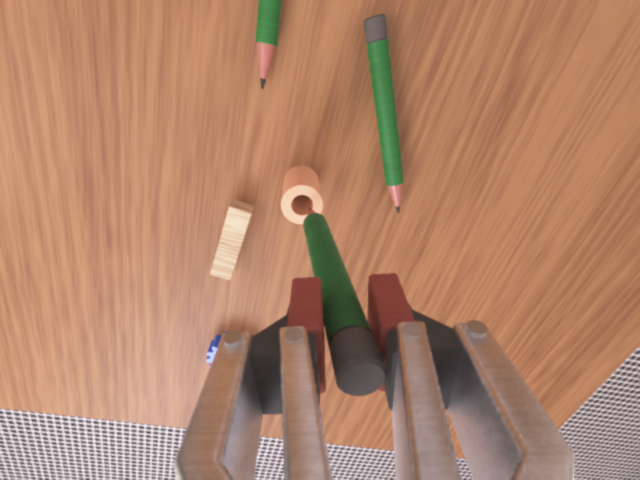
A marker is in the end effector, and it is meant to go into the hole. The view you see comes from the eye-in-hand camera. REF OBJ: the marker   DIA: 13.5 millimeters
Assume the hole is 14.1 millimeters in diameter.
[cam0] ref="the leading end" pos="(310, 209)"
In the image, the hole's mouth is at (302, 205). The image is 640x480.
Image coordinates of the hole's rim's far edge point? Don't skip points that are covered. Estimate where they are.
(302, 215)
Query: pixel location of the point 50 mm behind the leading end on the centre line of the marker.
(320, 242)
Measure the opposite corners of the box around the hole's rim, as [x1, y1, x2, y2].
[291, 194, 313, 215]
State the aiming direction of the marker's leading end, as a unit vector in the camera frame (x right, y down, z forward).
[-0.11, -0.42, 0.90]
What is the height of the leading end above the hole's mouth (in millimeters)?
1.3 mm
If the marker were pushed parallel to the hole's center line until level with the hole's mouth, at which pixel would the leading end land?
(310, 208)
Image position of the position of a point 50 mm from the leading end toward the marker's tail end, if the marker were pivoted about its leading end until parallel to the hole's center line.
(314, 246)
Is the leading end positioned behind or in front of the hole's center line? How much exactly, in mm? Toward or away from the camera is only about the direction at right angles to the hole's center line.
Behind, 2.5 mm
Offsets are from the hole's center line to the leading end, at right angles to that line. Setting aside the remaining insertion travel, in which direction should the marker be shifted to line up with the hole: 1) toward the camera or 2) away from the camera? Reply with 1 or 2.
1
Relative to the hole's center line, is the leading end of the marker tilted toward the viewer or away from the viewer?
Away
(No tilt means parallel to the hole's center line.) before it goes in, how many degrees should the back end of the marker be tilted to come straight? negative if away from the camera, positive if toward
-2°
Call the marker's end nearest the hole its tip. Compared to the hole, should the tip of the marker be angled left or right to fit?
Right.
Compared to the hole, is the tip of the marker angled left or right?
Left.
